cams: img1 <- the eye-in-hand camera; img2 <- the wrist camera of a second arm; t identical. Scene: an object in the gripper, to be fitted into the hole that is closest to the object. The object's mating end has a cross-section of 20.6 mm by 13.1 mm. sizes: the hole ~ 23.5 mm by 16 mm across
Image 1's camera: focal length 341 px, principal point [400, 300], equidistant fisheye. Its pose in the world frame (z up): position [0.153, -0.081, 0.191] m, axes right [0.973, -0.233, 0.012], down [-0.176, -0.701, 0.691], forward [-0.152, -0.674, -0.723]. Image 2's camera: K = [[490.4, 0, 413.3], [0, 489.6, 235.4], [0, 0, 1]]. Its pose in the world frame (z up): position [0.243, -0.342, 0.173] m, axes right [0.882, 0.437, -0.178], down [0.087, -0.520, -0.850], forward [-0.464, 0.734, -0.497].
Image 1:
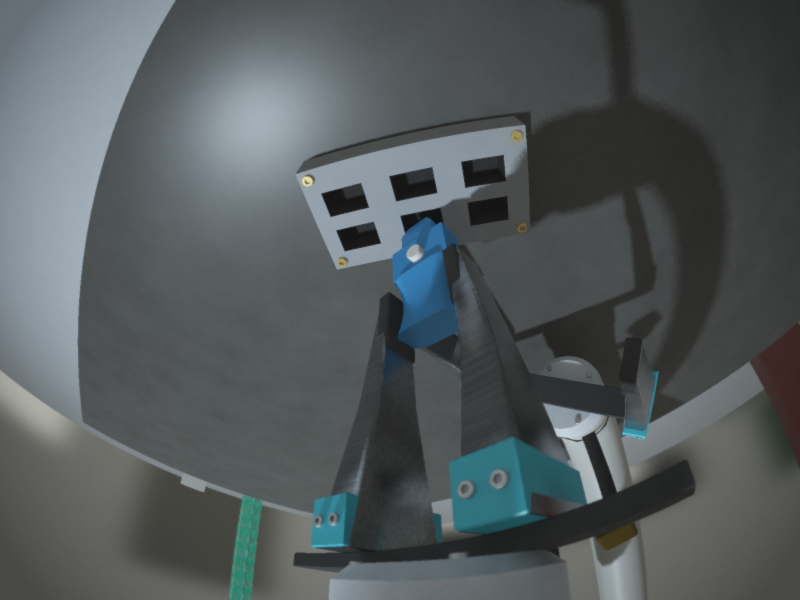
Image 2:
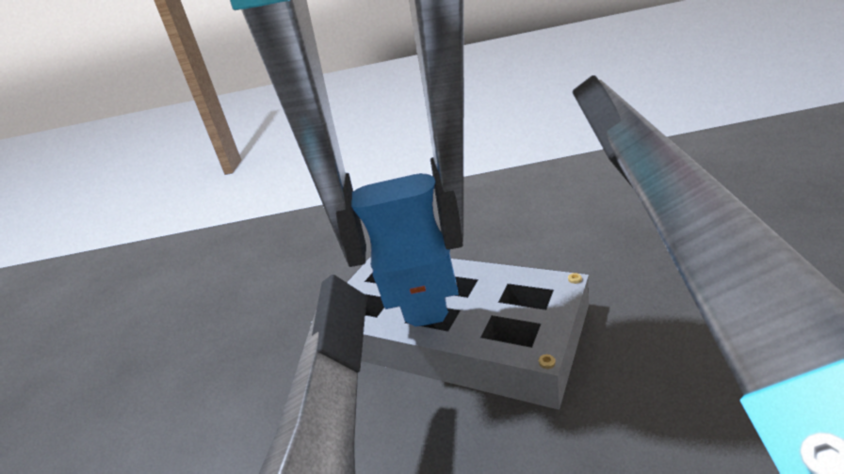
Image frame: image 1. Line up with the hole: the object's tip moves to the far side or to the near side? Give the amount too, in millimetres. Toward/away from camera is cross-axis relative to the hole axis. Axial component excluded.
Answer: Near side, 2.4 mm

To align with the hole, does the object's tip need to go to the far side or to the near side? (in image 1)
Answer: Near side

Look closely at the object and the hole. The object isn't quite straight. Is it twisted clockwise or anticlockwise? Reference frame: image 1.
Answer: anticlockwise

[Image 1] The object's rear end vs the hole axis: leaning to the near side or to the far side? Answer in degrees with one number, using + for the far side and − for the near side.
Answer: 5
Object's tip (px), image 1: [421, 227]
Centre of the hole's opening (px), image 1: [423, 223]
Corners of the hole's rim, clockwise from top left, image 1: [400, 215], [440, 207], [445, 230], [406, 238]
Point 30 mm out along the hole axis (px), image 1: [426, 253]
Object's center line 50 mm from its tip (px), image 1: [429, 290]
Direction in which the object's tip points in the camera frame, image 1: [-0.03, -0.75, 0.66]
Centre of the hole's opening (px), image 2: [432, 316]
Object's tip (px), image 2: [428, 317]
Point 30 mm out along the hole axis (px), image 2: [422, 266]
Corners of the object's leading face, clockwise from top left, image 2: [414, 314], [440, 309], [442, 321], [415, 326]
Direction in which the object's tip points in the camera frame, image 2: [0.22, 0.80, 0.56]
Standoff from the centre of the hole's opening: 0.8 mm
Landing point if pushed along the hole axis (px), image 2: [428, 319]
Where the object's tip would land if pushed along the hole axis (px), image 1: [421, 226]

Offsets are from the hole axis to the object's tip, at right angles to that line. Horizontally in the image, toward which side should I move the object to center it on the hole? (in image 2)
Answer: The right.

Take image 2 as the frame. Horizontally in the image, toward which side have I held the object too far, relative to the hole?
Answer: The left.
